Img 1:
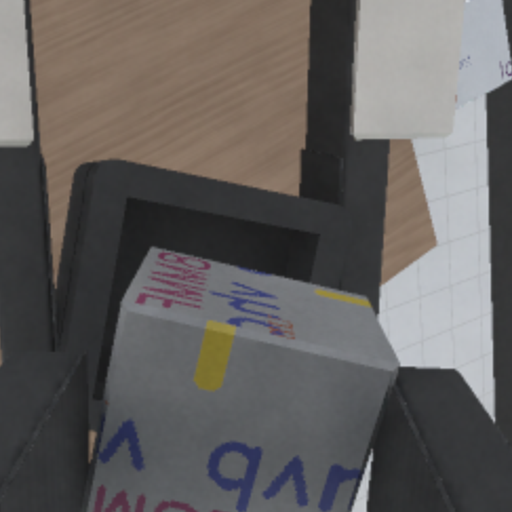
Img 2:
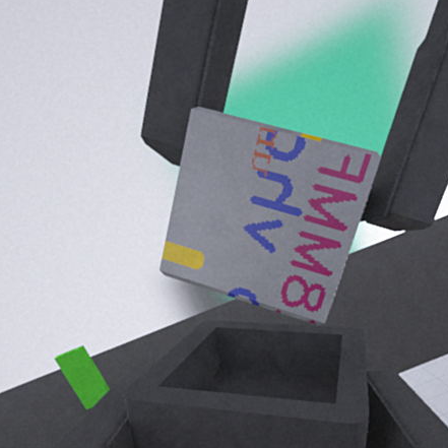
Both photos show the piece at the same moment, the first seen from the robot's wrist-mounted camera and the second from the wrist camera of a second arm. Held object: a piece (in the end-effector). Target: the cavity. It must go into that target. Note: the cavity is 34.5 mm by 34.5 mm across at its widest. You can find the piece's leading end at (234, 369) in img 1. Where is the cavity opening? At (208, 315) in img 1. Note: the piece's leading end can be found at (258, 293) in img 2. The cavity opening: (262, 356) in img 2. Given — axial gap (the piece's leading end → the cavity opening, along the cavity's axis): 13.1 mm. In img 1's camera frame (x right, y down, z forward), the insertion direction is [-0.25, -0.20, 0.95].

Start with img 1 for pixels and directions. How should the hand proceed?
Swing the piece's rear end 17° right and 7° up in the image, pivoting on its leading end. Shift the piece 1.0 mm left and 6.4 mm up in the image. Then push it straight in.

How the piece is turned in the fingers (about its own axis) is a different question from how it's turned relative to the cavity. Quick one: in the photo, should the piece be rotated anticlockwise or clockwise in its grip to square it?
It should be rotated anticlockwise in its grip.
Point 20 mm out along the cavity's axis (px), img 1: (240, 339)
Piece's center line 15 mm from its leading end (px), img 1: (232, 409)
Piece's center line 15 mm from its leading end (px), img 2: (276, 227)
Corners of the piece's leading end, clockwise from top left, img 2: (164, 275), (217, 272), (327, 306), (319, 325)
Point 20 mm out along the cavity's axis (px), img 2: (260, 268)
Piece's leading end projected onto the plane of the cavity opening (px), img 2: (259, 346)
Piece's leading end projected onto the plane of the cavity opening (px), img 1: (213, 351)
